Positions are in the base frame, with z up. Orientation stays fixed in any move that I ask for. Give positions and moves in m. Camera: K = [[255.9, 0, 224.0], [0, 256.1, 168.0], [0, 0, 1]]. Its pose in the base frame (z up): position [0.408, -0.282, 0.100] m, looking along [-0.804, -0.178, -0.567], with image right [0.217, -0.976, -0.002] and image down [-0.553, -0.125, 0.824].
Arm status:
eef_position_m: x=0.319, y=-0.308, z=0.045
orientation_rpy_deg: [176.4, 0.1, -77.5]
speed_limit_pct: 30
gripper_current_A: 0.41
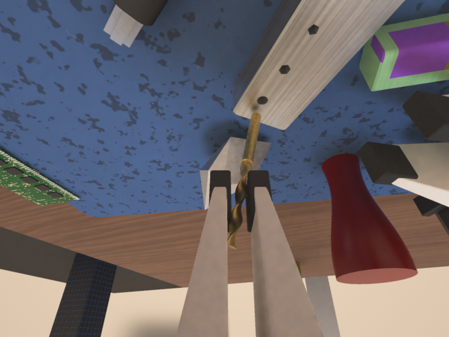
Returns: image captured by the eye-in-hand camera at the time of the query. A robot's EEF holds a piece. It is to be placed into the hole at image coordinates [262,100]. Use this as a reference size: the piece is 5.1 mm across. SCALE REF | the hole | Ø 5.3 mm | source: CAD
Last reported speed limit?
30%

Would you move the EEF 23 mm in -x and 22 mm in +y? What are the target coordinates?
x=0.296, y=-0.286, z=0.045
